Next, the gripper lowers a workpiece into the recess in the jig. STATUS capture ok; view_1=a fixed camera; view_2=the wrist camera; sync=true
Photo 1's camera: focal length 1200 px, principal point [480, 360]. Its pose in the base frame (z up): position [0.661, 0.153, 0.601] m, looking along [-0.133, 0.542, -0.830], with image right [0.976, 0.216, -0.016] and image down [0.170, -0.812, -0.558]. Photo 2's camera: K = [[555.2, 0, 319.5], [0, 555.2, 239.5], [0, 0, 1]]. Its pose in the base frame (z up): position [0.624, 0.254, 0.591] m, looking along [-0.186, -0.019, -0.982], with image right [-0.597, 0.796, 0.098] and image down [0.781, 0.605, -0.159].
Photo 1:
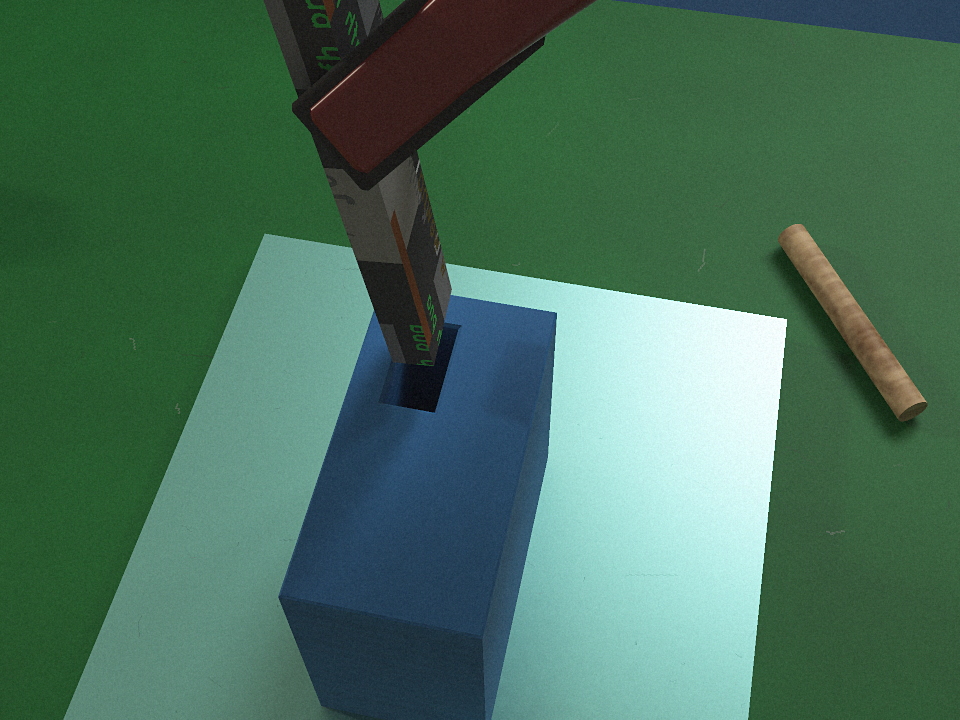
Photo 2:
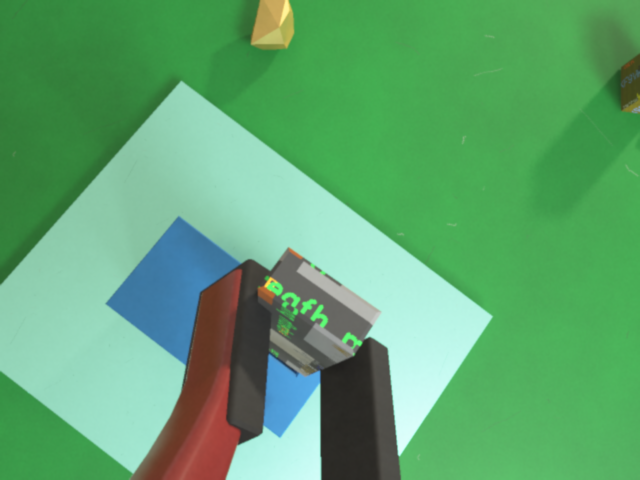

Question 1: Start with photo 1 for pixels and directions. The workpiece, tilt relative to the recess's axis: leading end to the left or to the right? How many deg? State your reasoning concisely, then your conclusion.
Leading end at [423, 327]
50 mm back along its center line: [360, 117]
If it were straight, that would be at [402, 104]
The difference has a component of 43.1 px to the left
At about 7.72 px/mm, that's 43.1 / 7.72 = 5.6 mm
Its rear end leans asin(5.6 / 50) = 6° that way, so its leading end points to the right
So: 6° right

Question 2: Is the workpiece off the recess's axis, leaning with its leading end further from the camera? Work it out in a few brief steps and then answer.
If it were straight, the workpiece would be seen about 36° from end-on
It's seen about 34° from end-on
Its rear end leans 36 - 34 = 2° nearer to the camera, so its leading end points further from the camera
So: yes

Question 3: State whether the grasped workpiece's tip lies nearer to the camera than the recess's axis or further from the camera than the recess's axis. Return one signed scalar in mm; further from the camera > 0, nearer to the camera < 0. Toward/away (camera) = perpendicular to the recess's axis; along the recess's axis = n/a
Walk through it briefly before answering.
Leading end at [423, 327], recess at [420, 363]
Gap along the axis ≈ 7.1 mm
Pushed straight in, it lands at [425, 351]
Its miss has a component of 11.7 px further from the camera
Scale that way ≈ 4.89 px/mm
Offset = 11.7 / 4.89 = 2.4 mm
So: 2.4

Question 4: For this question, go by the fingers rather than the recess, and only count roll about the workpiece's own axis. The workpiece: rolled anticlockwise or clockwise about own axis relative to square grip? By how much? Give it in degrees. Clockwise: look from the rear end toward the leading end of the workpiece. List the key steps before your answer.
Across its leading end, its midline runs from [406, 325] to [440, 328]
Square in the fingers, that would run from [406, 328] to [440, 326]
So it's rolled about 10° clockwise
So: 10° clockwise

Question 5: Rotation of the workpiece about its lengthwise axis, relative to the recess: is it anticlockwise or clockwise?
anticlockwise

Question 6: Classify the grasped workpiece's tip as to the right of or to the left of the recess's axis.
right

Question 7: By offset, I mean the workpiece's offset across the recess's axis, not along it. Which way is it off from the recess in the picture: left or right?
Right
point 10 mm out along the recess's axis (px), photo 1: [417, 329]
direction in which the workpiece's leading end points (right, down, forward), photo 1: [0.12, 0.52, 0.85]
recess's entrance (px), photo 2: [281, 342]
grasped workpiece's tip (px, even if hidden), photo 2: [289, 349]
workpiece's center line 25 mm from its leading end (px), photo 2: [294, 340]
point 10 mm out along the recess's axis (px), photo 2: [282, 343]
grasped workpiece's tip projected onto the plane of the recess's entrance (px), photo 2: [288, 348]
